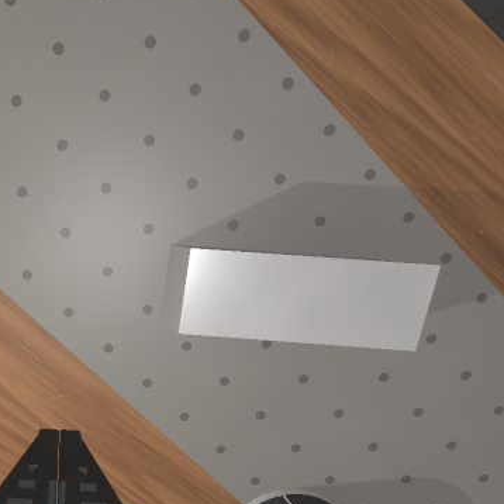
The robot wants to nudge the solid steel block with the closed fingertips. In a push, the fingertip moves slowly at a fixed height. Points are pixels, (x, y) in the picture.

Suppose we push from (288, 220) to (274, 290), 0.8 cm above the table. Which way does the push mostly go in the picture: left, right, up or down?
down

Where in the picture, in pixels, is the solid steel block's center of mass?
(284, 294)

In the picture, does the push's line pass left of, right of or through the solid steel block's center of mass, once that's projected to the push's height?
Through it

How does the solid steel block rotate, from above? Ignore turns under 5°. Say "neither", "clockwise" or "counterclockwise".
neither
